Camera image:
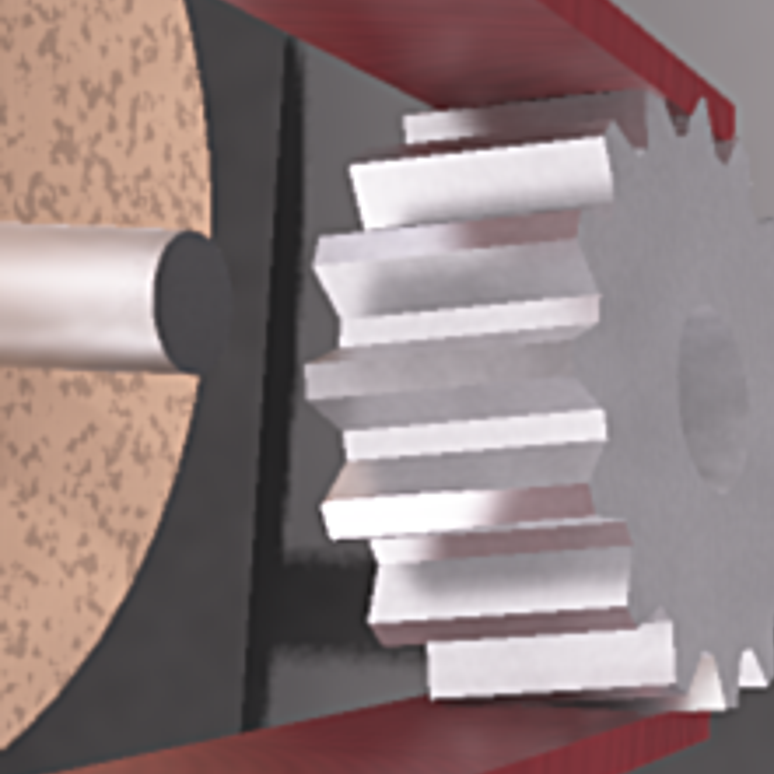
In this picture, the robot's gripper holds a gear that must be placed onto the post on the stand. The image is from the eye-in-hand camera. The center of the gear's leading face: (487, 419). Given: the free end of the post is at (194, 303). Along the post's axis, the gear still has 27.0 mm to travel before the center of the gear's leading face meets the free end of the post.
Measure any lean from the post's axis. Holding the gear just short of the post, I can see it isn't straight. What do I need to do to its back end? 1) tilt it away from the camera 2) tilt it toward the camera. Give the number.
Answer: 1
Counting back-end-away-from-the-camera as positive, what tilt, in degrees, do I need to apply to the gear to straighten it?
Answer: 6 degrees
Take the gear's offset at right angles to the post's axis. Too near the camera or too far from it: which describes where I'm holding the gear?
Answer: Too near the camera.
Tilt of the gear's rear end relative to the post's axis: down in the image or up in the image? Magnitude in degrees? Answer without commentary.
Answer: Up, 7°
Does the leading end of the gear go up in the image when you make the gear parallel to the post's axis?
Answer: Yes
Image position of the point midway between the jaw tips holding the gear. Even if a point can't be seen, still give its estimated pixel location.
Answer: (603, 417)
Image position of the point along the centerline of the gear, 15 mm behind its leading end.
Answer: (673, 402)
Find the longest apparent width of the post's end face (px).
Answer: 146 px
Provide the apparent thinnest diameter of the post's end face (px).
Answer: 81 px
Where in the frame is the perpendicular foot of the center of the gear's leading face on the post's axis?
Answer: (522, 316)
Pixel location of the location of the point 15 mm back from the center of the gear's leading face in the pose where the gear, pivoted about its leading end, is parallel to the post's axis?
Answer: (681, 427)
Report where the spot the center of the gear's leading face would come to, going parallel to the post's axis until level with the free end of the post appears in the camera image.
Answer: (146, 404)
